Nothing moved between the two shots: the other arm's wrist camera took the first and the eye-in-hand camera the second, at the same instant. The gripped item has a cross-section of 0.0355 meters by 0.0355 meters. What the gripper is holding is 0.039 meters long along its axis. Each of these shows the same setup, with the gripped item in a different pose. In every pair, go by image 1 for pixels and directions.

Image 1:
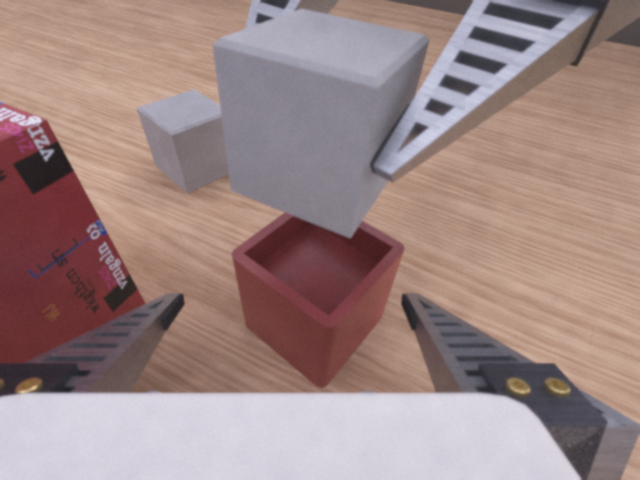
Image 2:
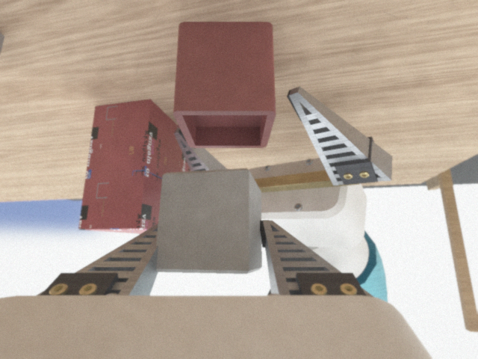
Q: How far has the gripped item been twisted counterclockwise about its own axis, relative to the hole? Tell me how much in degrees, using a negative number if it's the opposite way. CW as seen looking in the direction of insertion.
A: 12
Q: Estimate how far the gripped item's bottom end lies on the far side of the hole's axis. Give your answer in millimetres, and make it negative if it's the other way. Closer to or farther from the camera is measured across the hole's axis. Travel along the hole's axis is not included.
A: 4
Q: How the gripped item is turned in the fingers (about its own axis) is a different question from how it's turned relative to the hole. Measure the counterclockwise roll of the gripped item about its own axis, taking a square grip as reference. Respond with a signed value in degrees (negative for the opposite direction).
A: 12
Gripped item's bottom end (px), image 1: (318, 182)

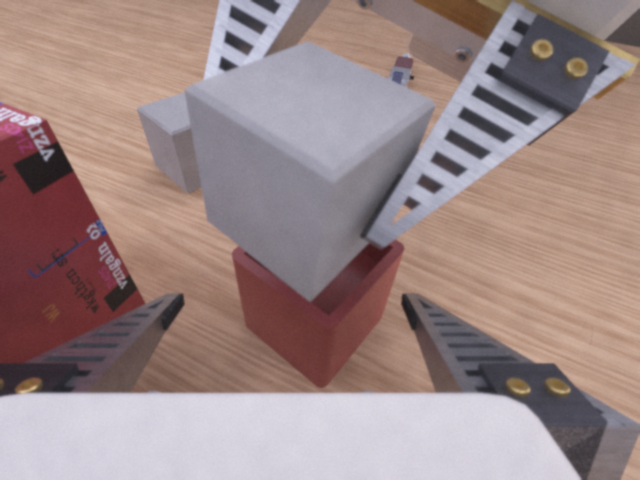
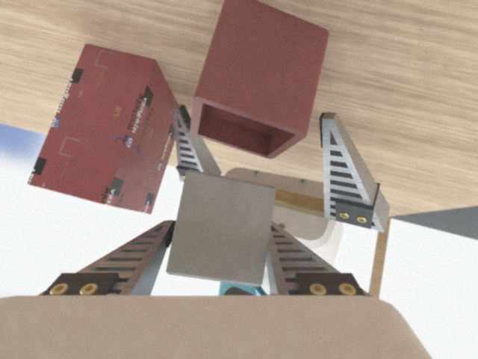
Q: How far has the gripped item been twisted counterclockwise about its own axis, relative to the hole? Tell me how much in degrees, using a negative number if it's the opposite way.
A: 0
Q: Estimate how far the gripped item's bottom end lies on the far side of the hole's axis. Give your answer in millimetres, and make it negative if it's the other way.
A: -9
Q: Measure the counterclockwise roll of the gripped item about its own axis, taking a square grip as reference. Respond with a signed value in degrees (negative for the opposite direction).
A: -11
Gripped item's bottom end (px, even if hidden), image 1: (301, 224)

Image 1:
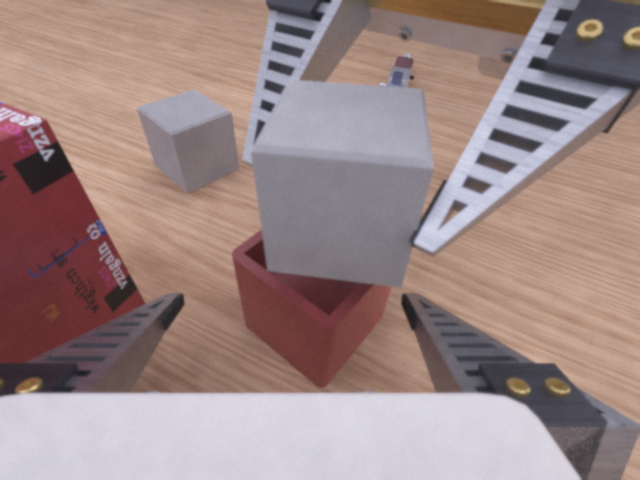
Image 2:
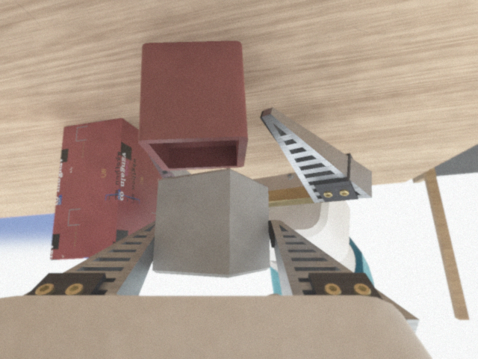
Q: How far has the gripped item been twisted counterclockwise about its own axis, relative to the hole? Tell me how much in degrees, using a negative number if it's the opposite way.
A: 30
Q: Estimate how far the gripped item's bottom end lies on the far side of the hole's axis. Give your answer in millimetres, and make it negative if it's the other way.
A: -5
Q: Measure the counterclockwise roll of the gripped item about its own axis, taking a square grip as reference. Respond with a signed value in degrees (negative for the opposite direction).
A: 29
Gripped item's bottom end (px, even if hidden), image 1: (340, 236)

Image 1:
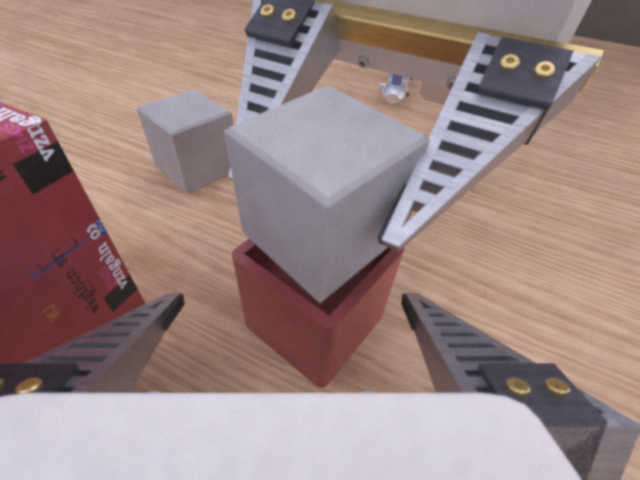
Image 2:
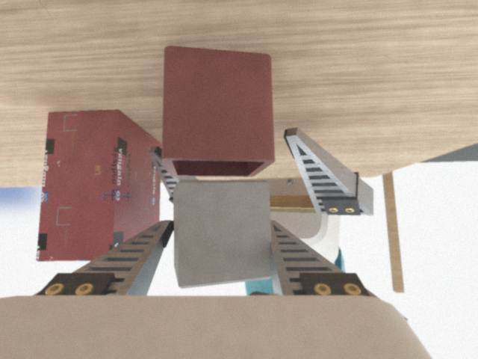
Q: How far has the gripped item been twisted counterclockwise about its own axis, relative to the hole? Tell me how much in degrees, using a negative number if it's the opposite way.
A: -7
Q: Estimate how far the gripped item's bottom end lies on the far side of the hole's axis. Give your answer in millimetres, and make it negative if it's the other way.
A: 0
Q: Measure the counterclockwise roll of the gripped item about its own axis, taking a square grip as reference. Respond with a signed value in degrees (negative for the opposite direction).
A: -16
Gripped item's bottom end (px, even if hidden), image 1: (320, 237)

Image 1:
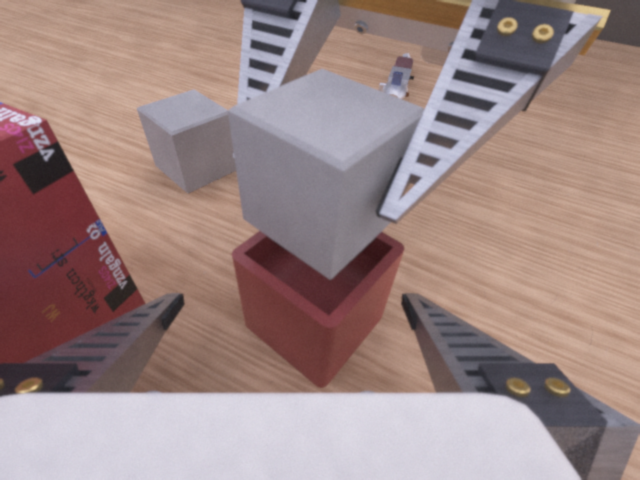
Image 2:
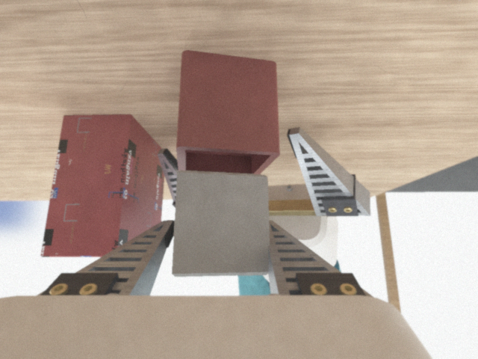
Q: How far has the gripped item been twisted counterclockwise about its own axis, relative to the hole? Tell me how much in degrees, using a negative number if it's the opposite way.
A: -1
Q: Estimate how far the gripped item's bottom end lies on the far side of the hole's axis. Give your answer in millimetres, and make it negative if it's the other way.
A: 5
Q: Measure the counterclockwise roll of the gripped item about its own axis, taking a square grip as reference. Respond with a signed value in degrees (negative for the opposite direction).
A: -12
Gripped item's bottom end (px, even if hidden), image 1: (322, 220)

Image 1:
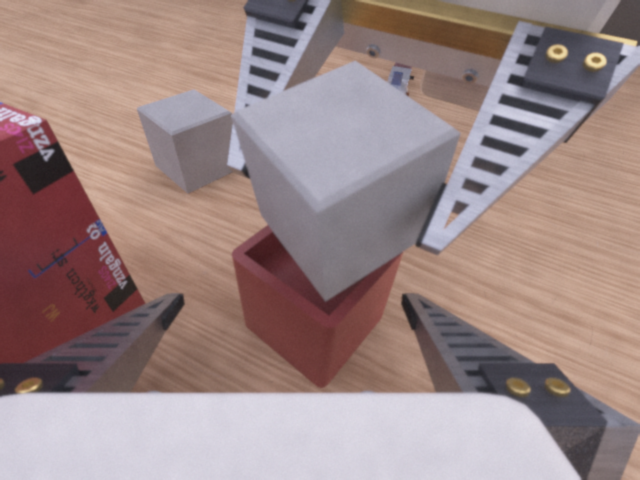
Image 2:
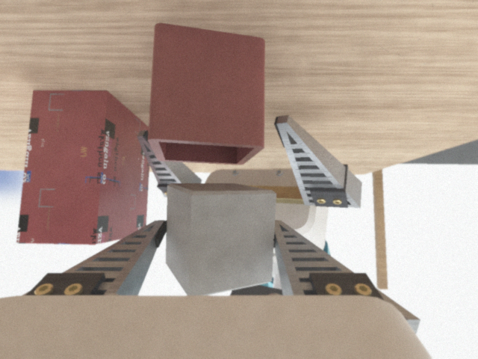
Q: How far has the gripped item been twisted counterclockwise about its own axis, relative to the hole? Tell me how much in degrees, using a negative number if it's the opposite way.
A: -17
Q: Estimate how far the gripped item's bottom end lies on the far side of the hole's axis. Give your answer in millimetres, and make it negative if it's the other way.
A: -2
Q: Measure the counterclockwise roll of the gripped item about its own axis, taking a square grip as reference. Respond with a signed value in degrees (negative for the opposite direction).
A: -28
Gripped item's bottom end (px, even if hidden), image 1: (341, 227)
